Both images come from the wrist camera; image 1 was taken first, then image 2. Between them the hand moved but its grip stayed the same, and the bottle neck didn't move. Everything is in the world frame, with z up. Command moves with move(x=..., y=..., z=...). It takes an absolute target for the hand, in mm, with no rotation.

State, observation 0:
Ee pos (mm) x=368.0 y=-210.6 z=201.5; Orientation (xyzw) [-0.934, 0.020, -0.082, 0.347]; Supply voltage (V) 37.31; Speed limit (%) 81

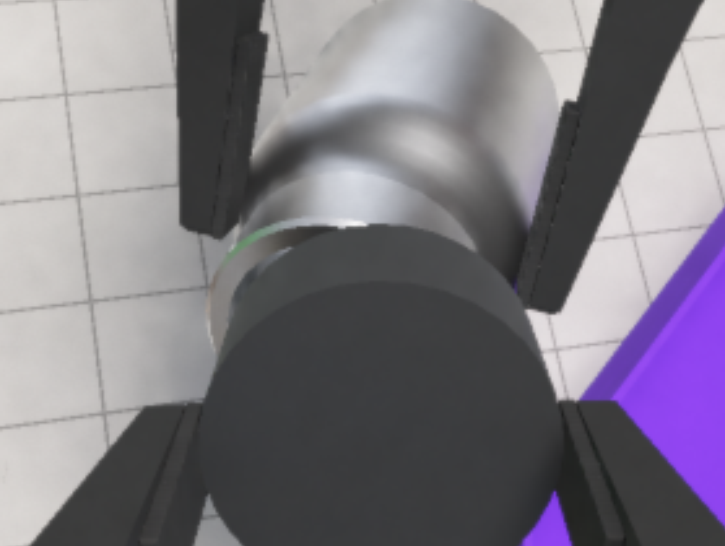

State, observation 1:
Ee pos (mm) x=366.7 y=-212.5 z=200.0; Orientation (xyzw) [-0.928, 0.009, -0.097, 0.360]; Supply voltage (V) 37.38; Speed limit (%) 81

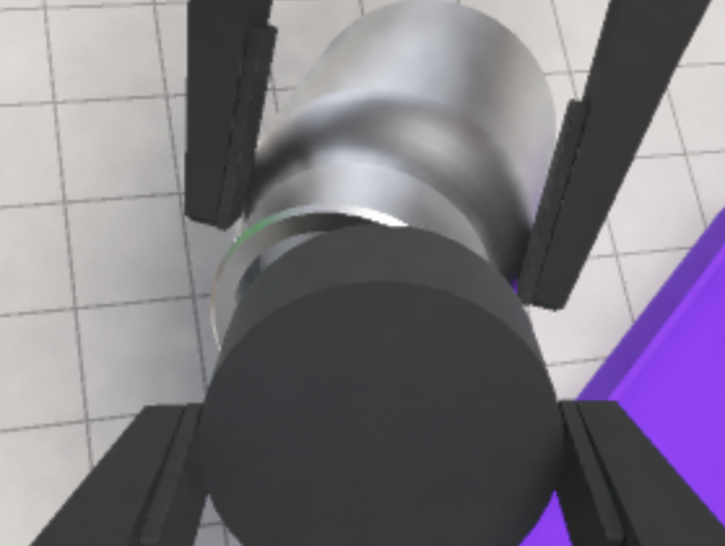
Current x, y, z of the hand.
x=366.7 y=-212.5 z=200.0
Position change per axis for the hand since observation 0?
x=-1.3 y=-1.9 z=-1.5
